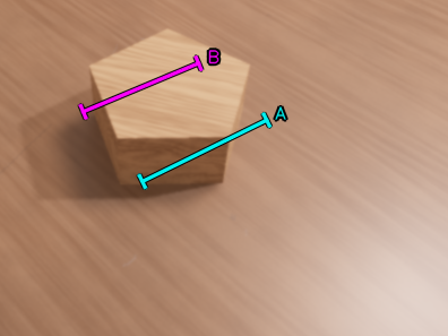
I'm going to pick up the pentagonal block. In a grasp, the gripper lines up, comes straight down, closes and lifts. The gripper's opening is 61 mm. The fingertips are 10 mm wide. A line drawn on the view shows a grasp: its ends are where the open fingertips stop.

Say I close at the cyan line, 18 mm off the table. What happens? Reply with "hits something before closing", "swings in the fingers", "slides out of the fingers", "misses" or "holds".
slides out of the fingers
